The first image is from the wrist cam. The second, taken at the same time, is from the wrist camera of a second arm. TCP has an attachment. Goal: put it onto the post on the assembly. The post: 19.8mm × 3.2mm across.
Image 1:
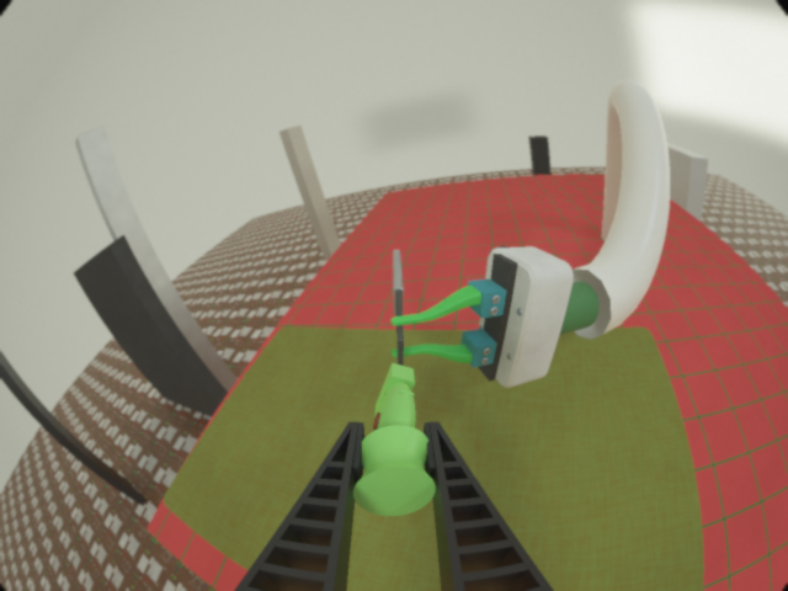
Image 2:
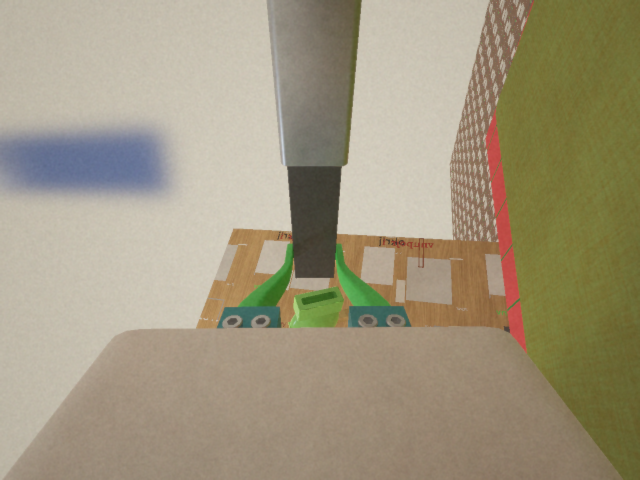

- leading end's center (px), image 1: [393, 387]
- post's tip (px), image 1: [400, 354]
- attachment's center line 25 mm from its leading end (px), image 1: [393, 421]
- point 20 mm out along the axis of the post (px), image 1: [401, 377]
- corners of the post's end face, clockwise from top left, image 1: [398, 340], [403, 340], [402, 368], [398, 368]
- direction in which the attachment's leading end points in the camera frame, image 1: [0.00, -0.33, 0.94]
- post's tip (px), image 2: [314, 276]
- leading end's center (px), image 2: [319, 297]
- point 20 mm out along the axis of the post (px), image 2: [314, 299]
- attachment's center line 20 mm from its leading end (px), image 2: [315, 316]
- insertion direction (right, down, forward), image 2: [0.01, -0.72, -0.70]
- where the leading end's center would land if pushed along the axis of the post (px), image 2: [320, 270]
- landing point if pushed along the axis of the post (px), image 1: [393, 358]

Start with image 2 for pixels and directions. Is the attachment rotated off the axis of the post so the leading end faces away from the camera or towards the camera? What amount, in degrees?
0.2° towards

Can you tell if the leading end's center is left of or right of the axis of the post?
right

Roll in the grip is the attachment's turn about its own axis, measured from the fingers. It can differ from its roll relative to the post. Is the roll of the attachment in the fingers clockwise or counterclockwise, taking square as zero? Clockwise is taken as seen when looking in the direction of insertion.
clockwise

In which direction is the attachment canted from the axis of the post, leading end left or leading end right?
right

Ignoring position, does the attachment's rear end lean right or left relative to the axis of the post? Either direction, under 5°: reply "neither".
left

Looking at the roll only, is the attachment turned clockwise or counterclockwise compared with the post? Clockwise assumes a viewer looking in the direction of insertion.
clockwise

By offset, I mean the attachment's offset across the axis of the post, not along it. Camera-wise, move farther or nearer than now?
Nearer

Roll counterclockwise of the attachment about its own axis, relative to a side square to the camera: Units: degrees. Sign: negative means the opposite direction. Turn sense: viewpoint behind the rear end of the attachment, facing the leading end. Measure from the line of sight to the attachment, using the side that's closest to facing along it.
-28.6

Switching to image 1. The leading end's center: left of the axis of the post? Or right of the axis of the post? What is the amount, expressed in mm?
3.9 mm left

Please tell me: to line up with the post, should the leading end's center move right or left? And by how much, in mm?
3.9 mm right
